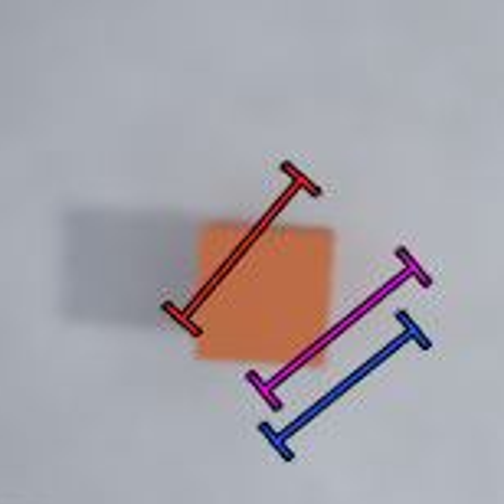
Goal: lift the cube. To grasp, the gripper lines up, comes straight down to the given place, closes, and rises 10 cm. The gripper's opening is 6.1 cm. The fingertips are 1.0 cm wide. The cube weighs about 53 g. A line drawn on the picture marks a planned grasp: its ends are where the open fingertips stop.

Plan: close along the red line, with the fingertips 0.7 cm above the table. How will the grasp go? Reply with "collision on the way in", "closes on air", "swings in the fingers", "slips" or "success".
slips
